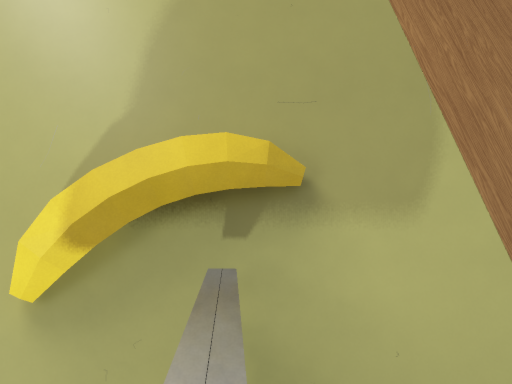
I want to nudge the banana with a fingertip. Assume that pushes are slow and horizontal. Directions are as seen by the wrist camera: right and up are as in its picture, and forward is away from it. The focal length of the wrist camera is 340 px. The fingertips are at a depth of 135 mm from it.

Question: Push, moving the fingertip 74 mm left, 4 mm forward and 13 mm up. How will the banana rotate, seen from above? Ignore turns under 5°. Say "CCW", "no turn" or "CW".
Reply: CW

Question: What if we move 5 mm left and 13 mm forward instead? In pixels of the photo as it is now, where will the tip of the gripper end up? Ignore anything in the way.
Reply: [214, 267]

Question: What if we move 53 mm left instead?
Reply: [90, 275]

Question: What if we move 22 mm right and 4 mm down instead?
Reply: [279, 285]

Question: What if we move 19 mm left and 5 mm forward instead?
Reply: [177, 272]
